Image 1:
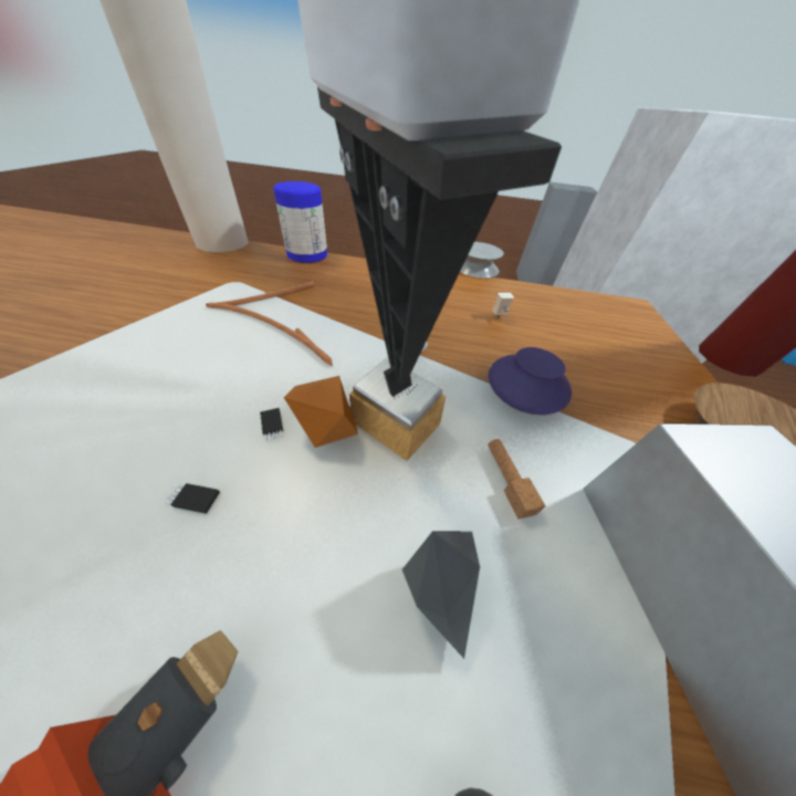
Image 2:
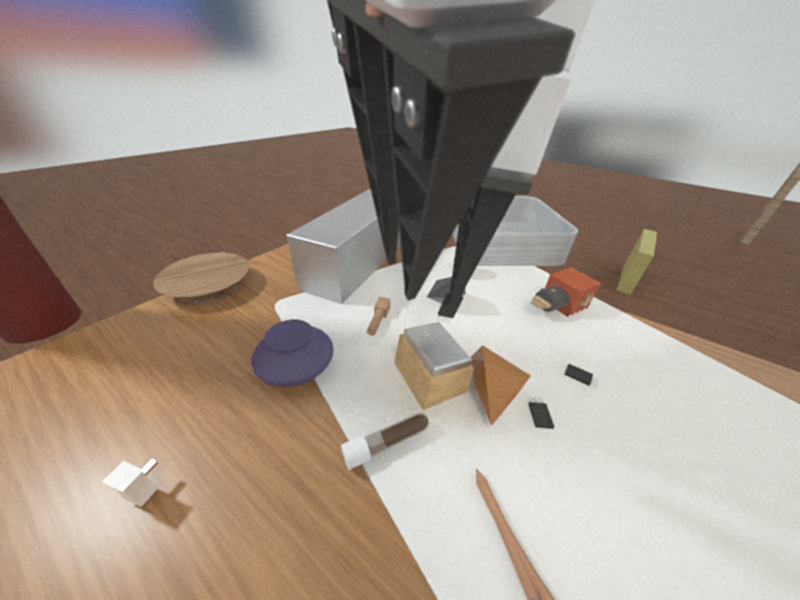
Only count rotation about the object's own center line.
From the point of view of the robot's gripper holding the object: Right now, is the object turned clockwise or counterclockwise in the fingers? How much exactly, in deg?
counterclockwise, 11.3 degrees

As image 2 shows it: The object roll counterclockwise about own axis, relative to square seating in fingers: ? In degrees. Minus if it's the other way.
11.3
